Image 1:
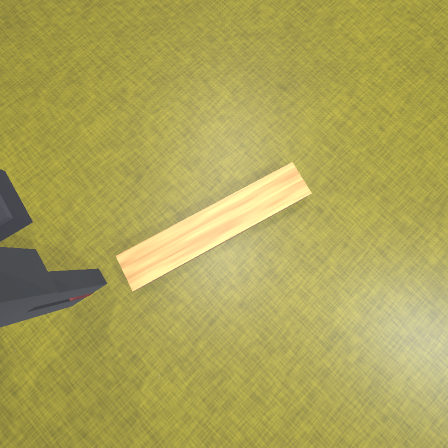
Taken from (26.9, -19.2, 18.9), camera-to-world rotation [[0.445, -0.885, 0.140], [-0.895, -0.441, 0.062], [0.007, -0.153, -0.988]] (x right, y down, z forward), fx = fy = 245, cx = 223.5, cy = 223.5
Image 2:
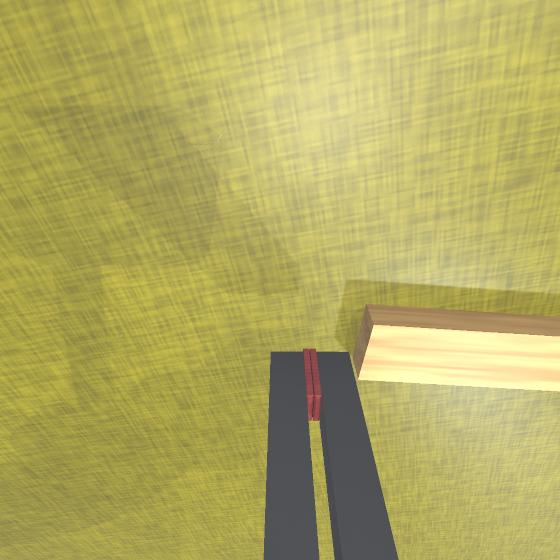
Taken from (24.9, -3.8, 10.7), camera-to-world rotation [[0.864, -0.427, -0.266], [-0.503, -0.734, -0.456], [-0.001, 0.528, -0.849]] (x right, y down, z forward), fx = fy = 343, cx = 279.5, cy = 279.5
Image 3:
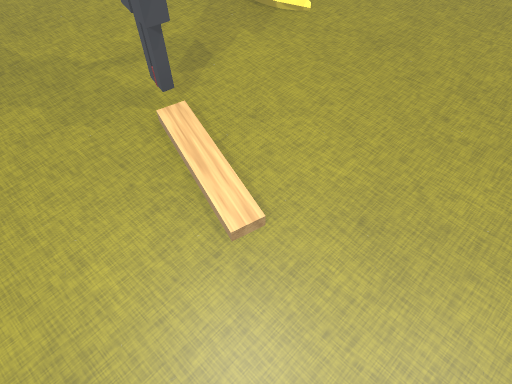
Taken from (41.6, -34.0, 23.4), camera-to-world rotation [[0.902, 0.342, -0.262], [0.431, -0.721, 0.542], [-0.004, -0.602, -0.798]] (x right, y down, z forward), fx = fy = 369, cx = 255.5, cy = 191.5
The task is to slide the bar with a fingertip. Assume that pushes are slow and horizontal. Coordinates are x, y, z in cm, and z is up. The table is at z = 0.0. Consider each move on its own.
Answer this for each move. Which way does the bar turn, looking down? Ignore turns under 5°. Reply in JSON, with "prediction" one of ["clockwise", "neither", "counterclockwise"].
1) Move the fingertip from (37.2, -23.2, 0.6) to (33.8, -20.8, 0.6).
{"prediction": "neither"}
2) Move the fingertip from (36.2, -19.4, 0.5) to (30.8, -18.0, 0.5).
{"prediction": "clockwise"}
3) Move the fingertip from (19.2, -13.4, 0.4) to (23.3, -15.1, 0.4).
{"prediction": "neither"}
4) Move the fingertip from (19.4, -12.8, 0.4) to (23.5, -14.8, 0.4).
{"prediction": "neither"}
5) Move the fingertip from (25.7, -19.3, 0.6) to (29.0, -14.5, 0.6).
{"prediction": "clockwise"}
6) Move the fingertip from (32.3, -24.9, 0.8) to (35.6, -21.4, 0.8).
{"prediction": "counterclockwise"}
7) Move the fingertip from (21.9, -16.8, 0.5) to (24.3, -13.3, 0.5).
{"prediction": "clockwise"}
